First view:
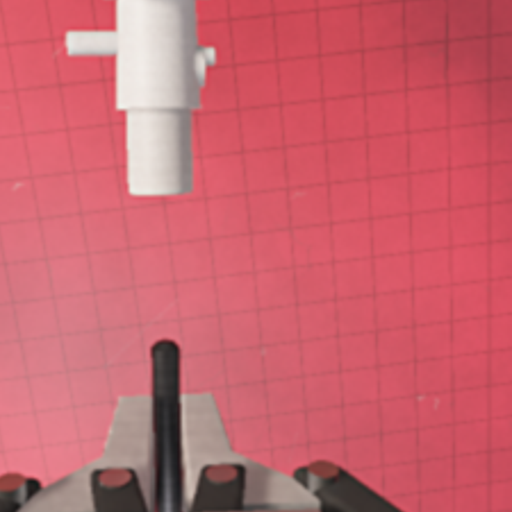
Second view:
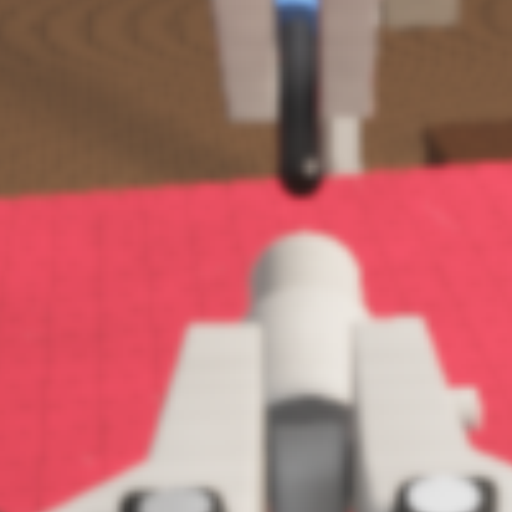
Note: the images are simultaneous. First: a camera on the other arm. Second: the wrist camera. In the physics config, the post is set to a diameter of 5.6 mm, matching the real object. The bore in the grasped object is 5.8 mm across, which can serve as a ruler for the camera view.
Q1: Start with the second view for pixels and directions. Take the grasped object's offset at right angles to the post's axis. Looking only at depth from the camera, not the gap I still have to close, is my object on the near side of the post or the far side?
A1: It's on the near side.
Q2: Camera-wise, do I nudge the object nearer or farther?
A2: farther
